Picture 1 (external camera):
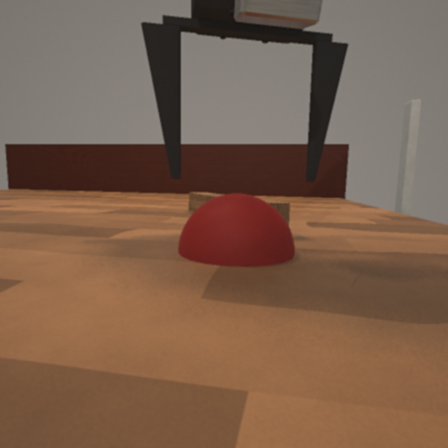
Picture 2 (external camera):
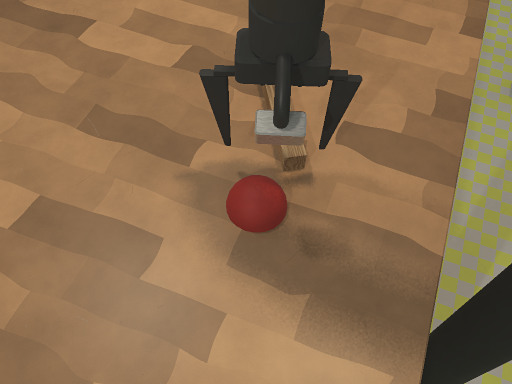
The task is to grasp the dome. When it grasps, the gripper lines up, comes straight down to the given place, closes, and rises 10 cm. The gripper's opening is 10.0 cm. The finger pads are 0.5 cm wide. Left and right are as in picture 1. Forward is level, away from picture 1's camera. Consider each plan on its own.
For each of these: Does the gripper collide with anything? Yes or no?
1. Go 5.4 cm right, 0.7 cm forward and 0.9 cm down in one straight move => No
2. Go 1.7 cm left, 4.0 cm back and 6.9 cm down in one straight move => Yes
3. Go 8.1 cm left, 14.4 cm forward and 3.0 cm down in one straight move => Yes
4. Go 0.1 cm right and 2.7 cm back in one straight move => No
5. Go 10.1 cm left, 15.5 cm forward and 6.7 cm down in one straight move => Yes
